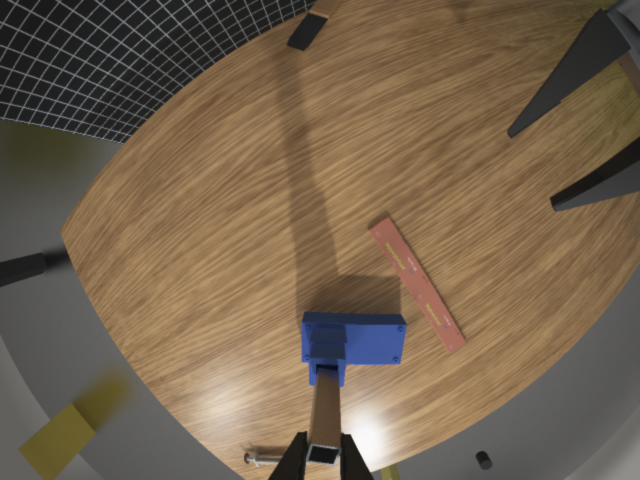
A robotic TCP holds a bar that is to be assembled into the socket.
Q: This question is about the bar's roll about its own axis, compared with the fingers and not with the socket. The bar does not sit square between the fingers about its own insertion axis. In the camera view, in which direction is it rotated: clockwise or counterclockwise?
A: Clockwise
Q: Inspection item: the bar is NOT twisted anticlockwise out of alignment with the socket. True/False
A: True
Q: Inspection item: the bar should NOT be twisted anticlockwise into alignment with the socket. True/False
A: False
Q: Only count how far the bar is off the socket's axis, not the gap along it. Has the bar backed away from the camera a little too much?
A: Yes
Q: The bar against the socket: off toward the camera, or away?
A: away
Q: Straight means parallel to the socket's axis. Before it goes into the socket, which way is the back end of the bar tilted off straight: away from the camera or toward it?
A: The back end is tilted 4° toward the camera.
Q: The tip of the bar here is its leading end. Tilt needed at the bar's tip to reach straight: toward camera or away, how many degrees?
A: Toward, 4°
